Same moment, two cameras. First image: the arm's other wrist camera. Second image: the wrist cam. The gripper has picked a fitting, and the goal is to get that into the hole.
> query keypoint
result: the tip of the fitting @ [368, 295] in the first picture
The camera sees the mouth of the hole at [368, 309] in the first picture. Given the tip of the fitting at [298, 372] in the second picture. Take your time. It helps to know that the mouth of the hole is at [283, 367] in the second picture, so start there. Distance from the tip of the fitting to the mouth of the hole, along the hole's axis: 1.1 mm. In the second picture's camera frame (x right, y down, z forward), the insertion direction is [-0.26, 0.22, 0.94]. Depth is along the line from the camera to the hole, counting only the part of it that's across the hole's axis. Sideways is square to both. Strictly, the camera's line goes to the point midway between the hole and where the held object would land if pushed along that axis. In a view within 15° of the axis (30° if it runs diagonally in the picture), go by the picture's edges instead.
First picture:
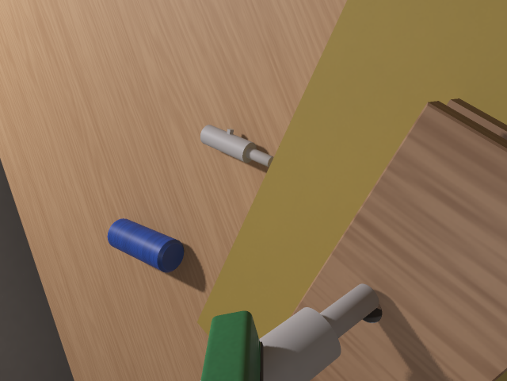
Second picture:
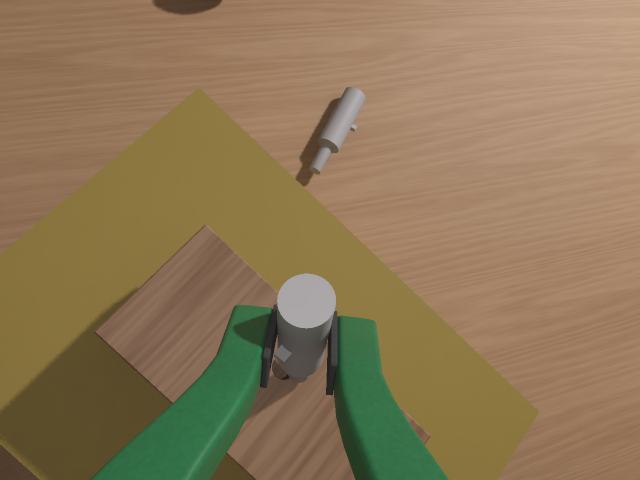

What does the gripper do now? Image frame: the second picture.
Tilt the fitting's tail end 10.6° right and 17.8° down in the image, pivoting on its tip. Shift the fitting 3.5 mm left and 1.1 mm up in the image. Then push it straight in.

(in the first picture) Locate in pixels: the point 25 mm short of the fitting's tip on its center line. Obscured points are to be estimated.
[272, 368]

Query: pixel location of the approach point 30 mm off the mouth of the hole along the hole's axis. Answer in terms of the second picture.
[315, 369]

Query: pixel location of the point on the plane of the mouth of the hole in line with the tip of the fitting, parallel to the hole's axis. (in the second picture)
[297, 371]

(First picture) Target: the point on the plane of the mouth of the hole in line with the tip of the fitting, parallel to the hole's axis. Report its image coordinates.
[370, 293]
